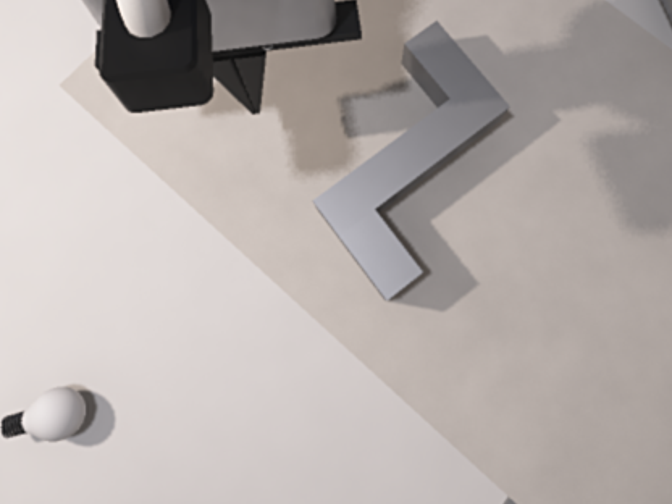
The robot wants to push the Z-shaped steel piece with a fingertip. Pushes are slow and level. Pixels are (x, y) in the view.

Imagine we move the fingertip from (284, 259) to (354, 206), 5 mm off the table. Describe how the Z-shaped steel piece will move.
It slides along with almost no turn.
